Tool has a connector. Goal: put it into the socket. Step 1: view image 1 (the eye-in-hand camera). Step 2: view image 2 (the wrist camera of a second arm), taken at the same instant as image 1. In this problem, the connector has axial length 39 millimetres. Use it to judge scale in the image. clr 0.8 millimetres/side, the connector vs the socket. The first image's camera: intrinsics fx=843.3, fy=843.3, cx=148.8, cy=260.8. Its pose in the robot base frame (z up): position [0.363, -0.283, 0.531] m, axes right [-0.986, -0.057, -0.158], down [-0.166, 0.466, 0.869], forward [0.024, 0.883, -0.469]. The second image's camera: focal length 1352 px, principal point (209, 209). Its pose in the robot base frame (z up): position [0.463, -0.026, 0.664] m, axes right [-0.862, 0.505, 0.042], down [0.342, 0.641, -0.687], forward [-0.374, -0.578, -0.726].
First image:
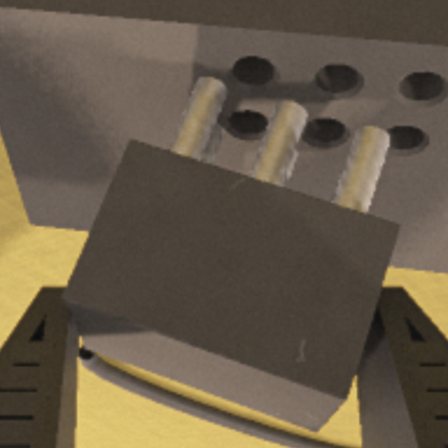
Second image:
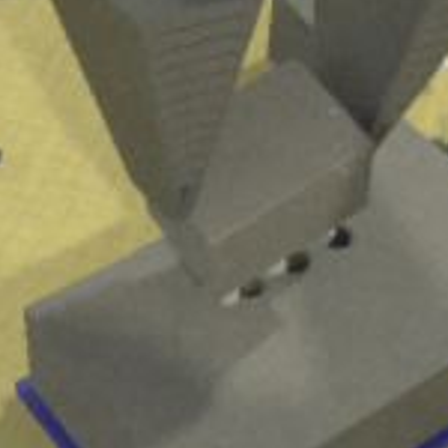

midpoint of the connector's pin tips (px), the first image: (287, 131)
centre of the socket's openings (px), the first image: (330, 109)
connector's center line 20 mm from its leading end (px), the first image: (244, 248)
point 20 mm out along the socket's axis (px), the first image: (322, 221)
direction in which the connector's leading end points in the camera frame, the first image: [0.36, -0.88, 0.31]
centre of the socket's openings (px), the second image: (276, 242)
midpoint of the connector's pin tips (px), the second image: (258, 244)
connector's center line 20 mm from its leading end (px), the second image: (256, 197)
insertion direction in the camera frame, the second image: [-0.04, 0.69, 0.73]
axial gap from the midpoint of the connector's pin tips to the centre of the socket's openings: 4.1 mm
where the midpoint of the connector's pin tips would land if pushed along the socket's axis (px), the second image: (257, 257)
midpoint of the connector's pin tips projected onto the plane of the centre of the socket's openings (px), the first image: (289, 109)
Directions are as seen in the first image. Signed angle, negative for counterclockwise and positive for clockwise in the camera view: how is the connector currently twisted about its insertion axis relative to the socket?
2°
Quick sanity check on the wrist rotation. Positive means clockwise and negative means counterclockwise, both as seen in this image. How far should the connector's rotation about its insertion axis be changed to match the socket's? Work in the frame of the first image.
-2°
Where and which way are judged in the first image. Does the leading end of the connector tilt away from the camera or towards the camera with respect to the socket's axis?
towards
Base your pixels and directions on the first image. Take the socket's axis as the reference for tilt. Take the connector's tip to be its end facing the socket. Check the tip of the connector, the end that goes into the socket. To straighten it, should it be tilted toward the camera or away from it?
Away from it
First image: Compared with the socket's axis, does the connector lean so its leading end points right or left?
right
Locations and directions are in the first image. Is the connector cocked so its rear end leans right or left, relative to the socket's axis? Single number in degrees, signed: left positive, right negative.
13
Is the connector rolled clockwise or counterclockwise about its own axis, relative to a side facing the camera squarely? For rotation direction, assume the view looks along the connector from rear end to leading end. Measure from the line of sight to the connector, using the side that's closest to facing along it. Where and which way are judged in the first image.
counterclockwise
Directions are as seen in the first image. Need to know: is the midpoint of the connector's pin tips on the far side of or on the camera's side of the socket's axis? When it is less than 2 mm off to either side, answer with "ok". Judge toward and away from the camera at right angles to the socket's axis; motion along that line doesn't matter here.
ok
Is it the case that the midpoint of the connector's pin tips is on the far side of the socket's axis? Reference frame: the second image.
no
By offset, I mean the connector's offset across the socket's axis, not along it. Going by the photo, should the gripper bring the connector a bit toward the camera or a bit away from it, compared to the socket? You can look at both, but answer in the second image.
A bit away from the camera, 4.9 mm.
